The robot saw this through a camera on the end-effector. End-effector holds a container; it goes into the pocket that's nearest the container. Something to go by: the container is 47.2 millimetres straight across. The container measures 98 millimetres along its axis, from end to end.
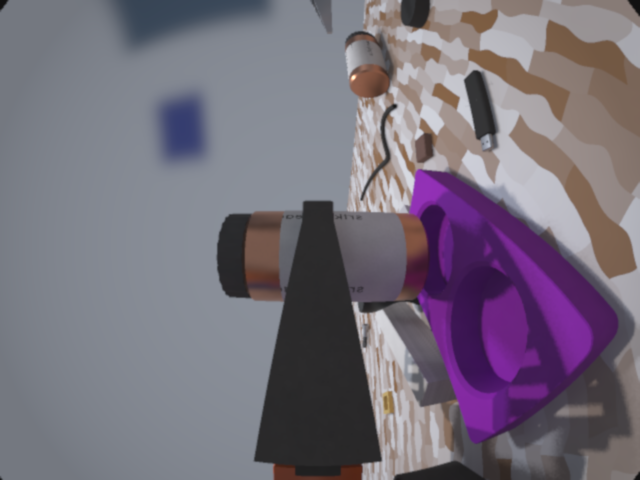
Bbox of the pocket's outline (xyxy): [412, 204, 451, 295]
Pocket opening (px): (428, 249)
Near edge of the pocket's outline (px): (451, 249)
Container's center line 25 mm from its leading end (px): (368, 256)

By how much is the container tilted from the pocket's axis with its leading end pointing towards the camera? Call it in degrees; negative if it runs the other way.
-1
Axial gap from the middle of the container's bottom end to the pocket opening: 11 mm
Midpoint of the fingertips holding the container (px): (317, 234)
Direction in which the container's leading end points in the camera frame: [1.00, 0.01, 0.01]
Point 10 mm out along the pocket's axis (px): (412, 250)

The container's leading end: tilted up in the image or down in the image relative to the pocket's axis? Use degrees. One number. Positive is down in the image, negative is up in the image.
0
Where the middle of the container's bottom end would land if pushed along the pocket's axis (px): (429, 256)
